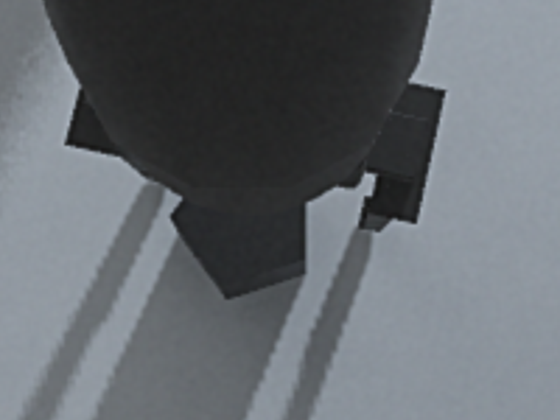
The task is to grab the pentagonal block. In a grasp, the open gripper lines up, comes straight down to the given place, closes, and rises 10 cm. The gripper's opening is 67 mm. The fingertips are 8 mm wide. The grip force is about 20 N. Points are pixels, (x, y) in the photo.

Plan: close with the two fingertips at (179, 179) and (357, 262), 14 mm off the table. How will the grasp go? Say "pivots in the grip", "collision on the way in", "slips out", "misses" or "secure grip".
secure grip
